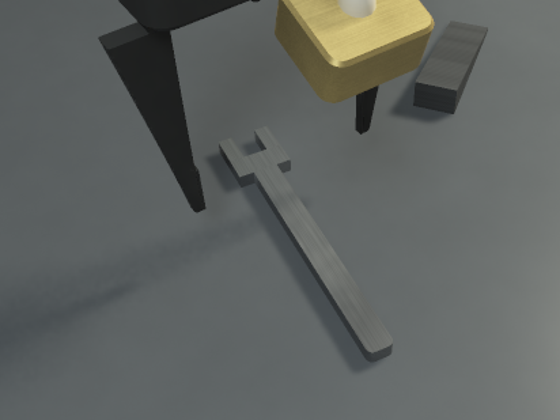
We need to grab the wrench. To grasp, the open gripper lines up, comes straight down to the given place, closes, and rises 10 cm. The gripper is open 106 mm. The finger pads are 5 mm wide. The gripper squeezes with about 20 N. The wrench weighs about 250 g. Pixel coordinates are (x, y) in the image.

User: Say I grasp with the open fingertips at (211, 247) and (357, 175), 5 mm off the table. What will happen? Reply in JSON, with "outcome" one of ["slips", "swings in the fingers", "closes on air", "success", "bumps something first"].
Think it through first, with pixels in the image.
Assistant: Way in: clear.
The fingers overlap it by 5 mm from their tips.
Width at the pads: 16 mm
Once gripped, the pads press on it about 5° from head-on.
Weight: about 250 g
Center of mass: (299, 225), 15 mm horizontally from the middle of where it's gripped
The pads can hold that.
Answer: {"outcome": "success"}
